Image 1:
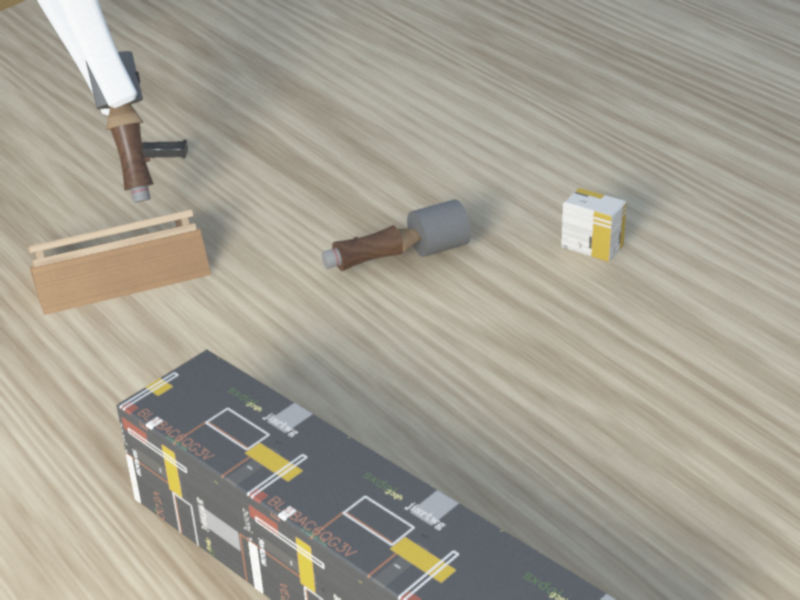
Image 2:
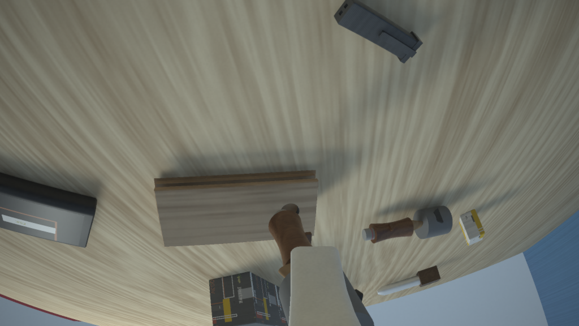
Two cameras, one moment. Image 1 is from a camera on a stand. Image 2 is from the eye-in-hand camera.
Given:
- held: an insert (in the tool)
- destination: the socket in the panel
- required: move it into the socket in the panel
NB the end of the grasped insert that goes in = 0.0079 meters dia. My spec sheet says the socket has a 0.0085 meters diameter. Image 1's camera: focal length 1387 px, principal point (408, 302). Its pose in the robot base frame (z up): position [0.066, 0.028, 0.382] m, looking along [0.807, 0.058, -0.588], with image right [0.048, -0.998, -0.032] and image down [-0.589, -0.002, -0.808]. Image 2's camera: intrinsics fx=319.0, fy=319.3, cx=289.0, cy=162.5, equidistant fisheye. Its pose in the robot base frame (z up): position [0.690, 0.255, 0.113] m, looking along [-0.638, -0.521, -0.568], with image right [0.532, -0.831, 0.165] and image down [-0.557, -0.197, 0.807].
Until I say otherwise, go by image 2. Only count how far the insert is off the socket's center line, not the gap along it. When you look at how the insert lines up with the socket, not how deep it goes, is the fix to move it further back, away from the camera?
Yes
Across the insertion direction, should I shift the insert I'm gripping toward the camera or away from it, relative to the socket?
I should shift it away from the camera.
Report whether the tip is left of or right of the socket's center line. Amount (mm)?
Left, 4.1 mm
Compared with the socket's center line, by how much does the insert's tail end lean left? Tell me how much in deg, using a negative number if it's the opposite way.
-1
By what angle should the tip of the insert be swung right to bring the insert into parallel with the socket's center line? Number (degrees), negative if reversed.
1
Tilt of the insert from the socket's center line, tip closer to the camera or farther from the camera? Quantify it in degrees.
Farther, 1°
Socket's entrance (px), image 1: (159, 216)
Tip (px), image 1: (142, 200)
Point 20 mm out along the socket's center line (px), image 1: (149, 173)
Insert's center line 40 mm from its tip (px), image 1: (122, 113)
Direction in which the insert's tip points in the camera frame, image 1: [0.21, 0.97, 0.06]
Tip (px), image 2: (281, 217)
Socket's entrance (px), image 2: (289, 211)
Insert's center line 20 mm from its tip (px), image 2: (293, 244)
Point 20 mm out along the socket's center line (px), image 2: (300, 237)
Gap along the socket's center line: 8.7 mm
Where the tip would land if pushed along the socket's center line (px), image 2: (277, 207)
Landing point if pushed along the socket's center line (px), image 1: (146, 219)
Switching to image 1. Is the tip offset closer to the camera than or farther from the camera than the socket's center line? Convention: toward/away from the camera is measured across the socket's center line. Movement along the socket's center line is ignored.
Farther
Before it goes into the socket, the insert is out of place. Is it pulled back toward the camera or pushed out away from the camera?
Pushed out
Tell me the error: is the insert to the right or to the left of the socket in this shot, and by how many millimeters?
To the left, 5.8 millimeters
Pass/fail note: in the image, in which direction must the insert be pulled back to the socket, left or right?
Right
